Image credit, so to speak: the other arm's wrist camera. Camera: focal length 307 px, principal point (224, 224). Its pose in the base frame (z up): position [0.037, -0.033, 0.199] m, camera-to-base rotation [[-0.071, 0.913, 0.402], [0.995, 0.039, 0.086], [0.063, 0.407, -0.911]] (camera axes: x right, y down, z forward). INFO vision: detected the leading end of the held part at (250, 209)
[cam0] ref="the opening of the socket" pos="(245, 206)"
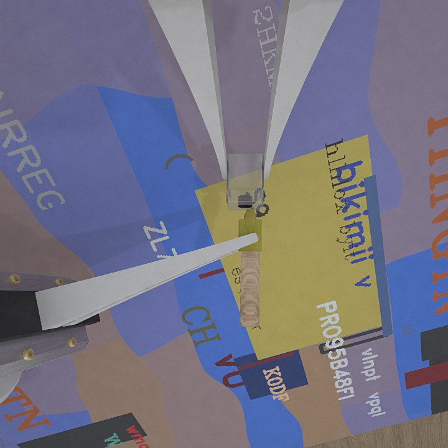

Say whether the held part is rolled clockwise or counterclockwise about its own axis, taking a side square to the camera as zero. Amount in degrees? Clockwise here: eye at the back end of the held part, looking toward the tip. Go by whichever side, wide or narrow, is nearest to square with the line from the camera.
Hard to tell from this view: probably between 23° clockwise and 15° counterclockwise. I'd look again from closer, or from another side.
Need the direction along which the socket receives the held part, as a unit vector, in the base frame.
[-0.80, 0.00, -0.60]
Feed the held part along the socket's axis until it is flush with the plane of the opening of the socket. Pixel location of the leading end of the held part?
(250, 206)
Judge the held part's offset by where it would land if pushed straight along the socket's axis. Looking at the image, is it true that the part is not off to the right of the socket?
No
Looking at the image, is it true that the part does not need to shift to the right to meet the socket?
Yes
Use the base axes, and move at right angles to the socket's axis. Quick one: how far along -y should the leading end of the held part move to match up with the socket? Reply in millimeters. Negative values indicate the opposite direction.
2
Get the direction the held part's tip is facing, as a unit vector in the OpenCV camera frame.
[0.02, -0.99, 0.14]
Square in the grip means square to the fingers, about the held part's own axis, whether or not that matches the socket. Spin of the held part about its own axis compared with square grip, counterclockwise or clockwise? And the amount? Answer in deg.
Hard to tell from this view: probably between 16° clockwise and 22° counterclockwise. A closer look or another angle would help.
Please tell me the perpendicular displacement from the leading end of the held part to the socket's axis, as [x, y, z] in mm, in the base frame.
[0.2, -2.5, -0.3]
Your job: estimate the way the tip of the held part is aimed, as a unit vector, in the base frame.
[-0.85, -0.01, -0.53]
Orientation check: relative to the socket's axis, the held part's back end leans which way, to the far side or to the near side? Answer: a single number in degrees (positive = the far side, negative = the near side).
5
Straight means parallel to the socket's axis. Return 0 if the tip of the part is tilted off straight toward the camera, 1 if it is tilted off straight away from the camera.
0
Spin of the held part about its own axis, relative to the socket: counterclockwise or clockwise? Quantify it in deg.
Unclear from this view: somewhere between 24° clockwise and 14° counterclockwise. A closer look or another angle would help.
